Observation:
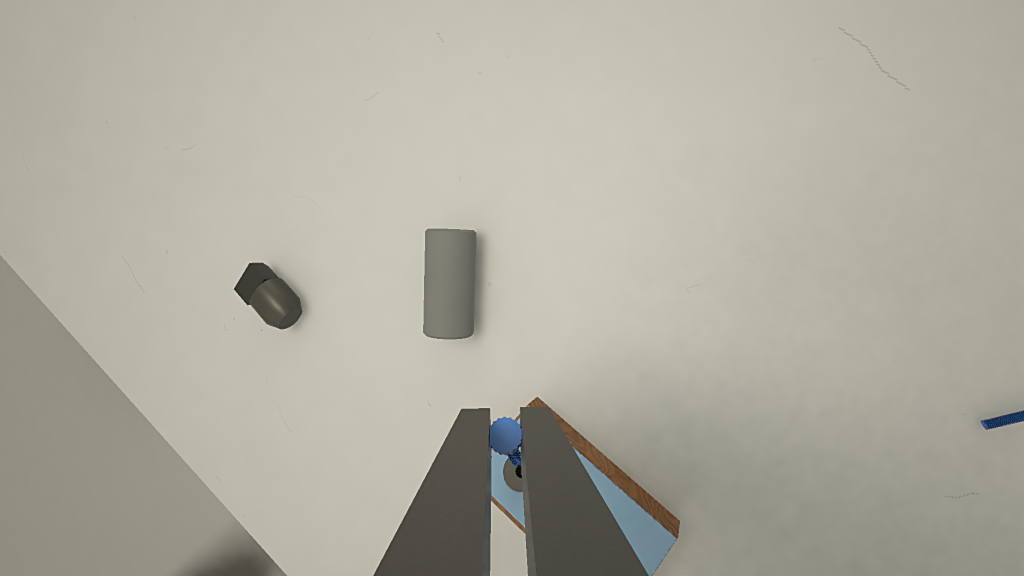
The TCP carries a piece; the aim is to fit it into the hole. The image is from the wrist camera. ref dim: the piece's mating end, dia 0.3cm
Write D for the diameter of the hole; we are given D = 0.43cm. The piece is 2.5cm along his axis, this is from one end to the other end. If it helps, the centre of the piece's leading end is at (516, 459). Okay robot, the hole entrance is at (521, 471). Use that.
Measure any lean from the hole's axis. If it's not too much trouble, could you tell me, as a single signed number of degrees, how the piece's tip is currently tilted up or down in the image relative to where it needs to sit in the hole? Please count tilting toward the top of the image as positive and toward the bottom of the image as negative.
-7°
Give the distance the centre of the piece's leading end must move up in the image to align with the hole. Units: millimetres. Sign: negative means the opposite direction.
0
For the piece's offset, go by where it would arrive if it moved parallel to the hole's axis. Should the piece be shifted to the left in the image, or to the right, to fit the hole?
It should be shifted to the right.
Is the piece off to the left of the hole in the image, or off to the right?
It's off to the left.
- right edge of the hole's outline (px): (528, 471)
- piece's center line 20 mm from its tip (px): (507, 440)
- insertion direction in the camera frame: [-0.01, 0.40, 0.92]
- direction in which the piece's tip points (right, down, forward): [0.10, 0.50, 0.86]
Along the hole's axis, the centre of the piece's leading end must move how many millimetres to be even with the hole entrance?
Can't tell exactly when looking along the axis: roughly 42 to 61 mm. A side view would settle it.
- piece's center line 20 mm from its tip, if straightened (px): (518, 451)
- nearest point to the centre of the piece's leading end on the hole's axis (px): (527, 459)
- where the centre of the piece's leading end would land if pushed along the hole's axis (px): (513, 471)
